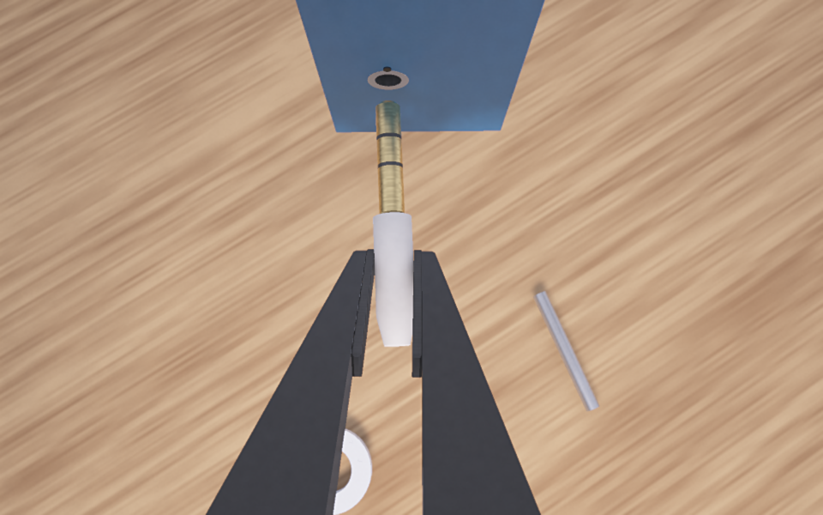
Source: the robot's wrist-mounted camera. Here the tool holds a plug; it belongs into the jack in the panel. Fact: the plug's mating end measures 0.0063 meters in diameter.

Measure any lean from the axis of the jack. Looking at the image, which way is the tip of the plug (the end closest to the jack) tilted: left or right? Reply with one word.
left

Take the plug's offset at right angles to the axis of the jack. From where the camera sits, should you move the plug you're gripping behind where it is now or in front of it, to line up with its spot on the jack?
In front

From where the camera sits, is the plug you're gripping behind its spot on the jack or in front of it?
Behind

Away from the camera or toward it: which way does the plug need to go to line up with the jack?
toward
